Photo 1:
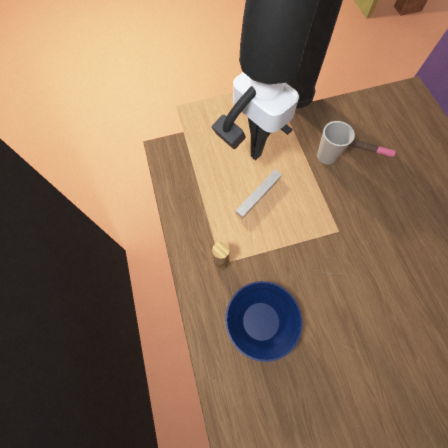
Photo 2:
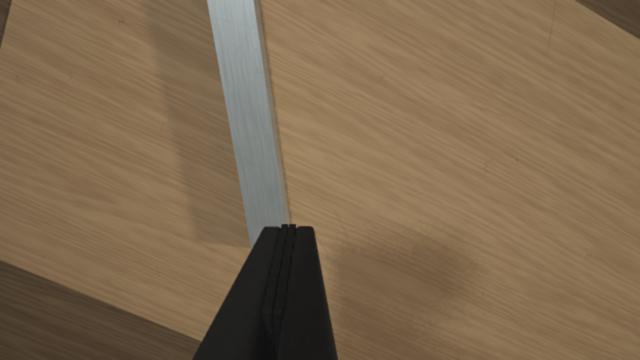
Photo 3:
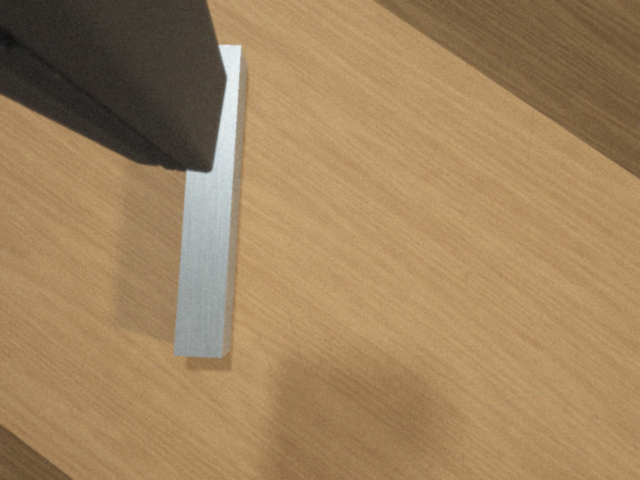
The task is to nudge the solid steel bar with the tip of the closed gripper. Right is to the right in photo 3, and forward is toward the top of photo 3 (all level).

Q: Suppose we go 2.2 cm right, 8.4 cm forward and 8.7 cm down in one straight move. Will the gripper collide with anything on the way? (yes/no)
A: no
